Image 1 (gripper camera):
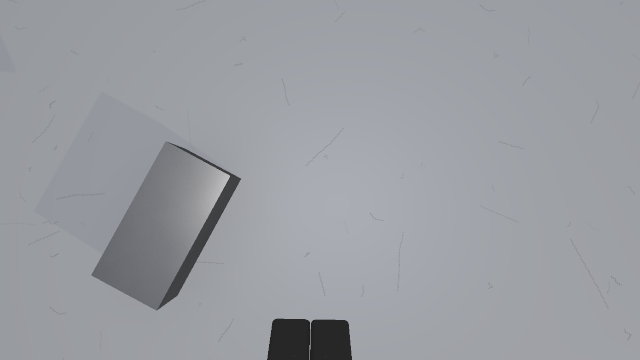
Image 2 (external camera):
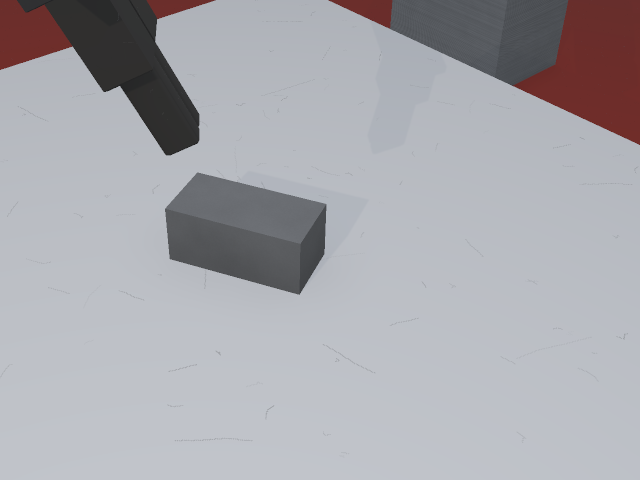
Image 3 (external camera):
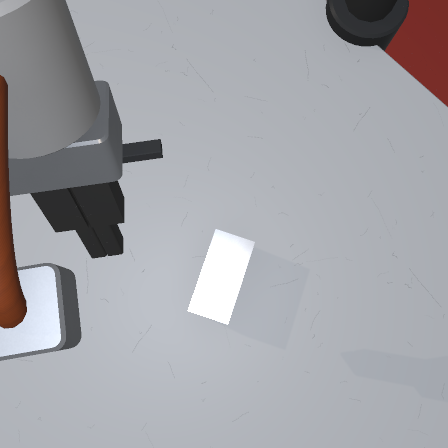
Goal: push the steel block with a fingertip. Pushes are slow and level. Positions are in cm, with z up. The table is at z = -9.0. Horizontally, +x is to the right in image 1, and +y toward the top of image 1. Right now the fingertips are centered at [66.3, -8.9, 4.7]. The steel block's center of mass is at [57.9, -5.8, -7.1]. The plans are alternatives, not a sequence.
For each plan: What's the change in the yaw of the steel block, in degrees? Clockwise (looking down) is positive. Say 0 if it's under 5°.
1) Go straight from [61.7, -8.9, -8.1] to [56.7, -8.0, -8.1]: 37
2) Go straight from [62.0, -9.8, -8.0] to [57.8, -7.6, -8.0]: 28
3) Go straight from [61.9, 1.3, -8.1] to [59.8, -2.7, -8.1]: 0
